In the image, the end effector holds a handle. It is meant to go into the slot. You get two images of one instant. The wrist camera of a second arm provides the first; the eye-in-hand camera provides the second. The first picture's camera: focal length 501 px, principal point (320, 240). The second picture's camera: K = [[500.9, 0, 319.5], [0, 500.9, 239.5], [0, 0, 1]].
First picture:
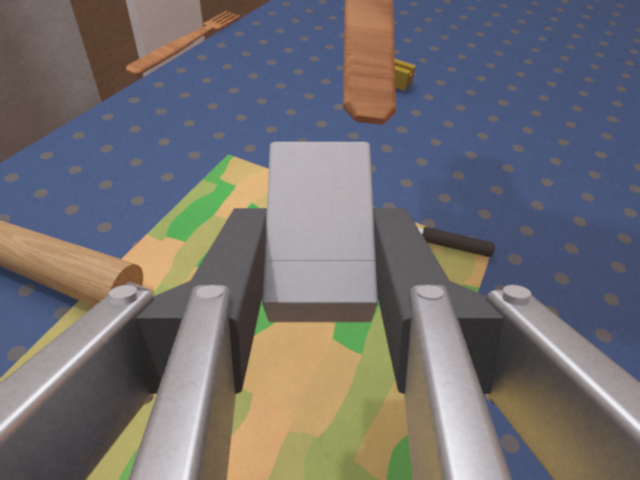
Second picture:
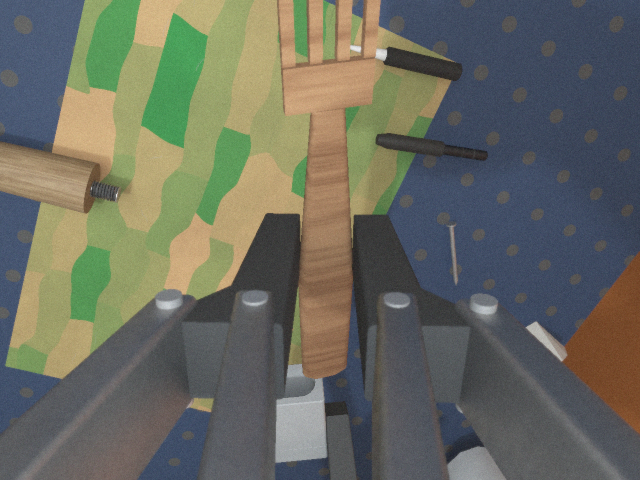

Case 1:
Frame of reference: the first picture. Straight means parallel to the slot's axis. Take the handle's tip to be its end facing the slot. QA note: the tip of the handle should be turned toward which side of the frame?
Right

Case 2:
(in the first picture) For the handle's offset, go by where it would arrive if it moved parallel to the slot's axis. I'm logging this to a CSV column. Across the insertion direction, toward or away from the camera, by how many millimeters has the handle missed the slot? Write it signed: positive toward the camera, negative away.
3.0

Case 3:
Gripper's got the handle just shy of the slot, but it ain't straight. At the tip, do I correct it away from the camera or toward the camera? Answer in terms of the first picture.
Toward

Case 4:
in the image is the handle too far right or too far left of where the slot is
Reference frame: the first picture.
too far right
